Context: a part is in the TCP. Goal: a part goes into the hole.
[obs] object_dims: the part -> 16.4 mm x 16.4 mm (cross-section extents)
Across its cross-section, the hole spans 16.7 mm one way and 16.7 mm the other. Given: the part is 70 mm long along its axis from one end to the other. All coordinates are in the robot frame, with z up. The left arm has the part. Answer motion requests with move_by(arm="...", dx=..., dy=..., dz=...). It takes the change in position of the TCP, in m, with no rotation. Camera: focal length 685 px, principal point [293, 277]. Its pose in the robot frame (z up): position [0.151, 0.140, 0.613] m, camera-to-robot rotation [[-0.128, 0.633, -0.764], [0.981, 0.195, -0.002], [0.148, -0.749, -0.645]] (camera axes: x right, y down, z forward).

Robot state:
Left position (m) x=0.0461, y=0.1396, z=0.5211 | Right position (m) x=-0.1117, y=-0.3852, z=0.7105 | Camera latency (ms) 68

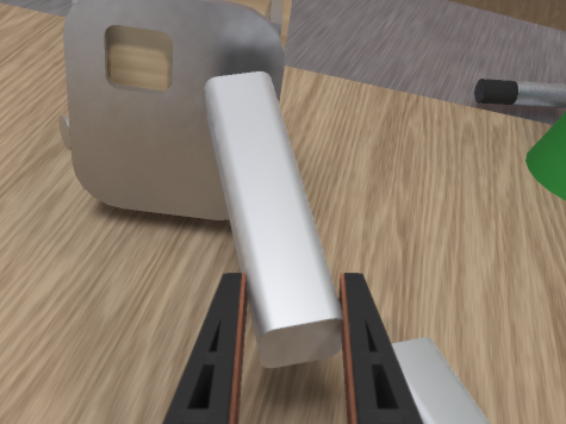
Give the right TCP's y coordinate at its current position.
-0.3852 m
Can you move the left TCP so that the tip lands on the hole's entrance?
move_by(arm="left", dx=-0.0032, dy=-0.0263, dz=0.0036)
